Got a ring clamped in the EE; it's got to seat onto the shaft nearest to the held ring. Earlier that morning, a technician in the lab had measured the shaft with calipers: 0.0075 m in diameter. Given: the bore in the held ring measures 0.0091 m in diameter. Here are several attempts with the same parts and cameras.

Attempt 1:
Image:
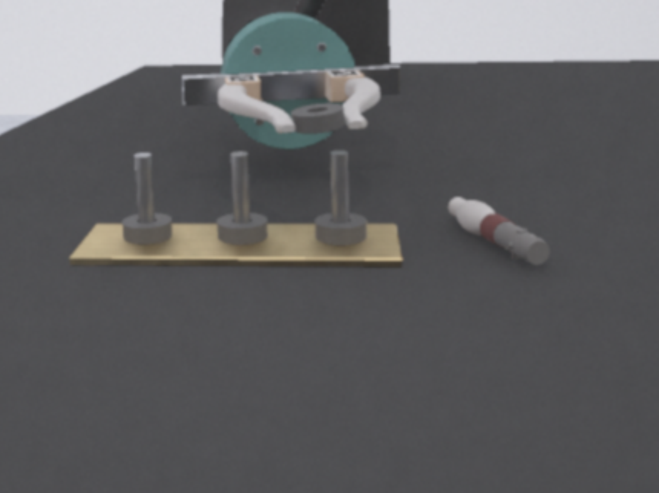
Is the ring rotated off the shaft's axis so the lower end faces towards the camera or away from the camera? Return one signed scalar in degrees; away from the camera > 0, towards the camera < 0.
+1
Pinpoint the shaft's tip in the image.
(339, 152)
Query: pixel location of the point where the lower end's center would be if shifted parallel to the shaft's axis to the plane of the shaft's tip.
(319, 153)
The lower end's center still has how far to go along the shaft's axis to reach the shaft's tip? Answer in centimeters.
1.2 cm

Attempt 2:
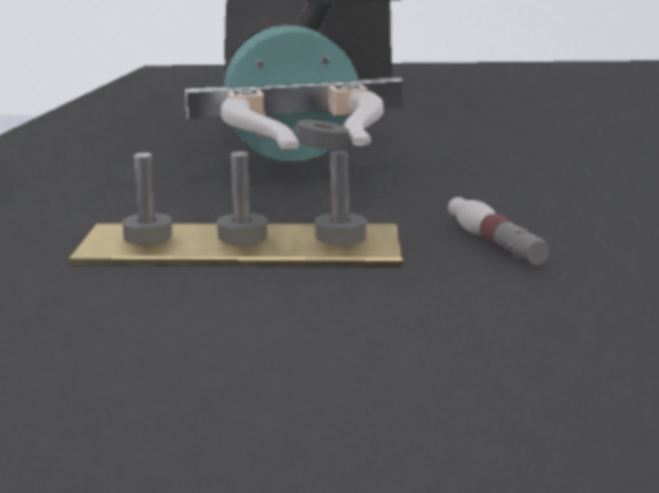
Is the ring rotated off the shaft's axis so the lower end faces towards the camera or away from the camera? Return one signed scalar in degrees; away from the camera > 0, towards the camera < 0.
-2
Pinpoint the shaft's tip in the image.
(339, 152)
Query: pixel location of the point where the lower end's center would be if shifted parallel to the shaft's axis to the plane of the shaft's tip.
(321, 153)
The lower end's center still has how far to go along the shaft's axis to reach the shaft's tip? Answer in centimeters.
0.4 cm

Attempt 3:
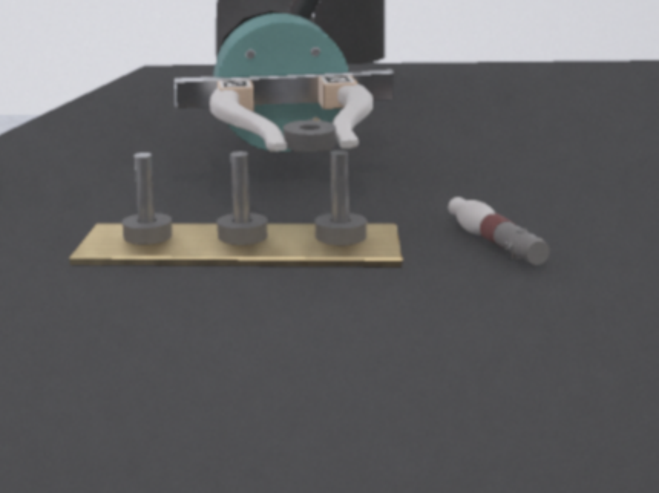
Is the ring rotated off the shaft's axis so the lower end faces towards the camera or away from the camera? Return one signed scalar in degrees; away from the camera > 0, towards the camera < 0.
+3
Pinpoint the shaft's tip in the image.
(339, 152)
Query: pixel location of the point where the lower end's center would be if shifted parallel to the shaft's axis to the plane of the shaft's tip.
(310, 155)
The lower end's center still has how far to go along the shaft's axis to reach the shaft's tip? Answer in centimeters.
0.5 cm

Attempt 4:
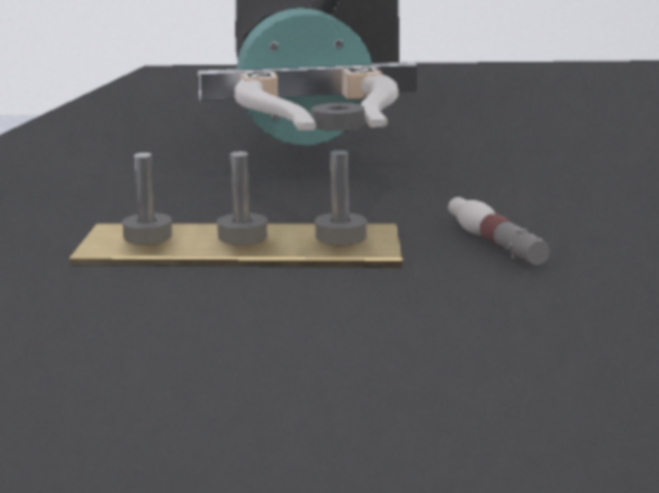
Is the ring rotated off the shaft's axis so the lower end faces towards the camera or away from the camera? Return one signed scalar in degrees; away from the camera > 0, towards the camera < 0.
0
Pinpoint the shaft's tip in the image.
(339, 152)
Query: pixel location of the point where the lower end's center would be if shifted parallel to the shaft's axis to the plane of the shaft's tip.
(339, 152)
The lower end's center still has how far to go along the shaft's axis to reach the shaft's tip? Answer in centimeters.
1.2 cm

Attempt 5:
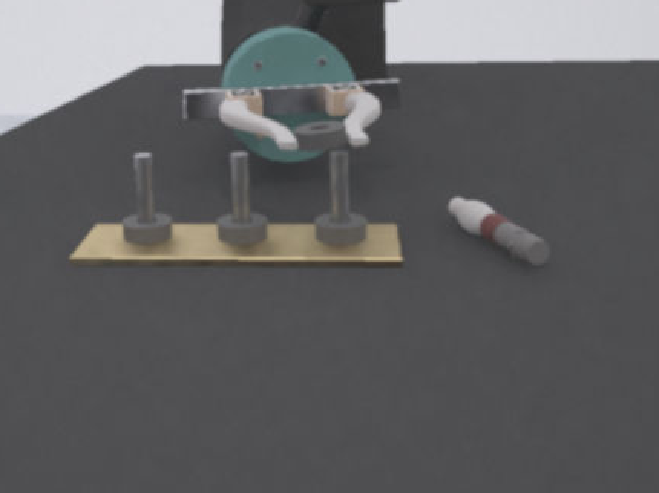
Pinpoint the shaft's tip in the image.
(339, 152)
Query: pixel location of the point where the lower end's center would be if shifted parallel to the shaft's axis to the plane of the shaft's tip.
(321, 152)
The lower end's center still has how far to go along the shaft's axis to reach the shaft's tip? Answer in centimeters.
0.3 cm
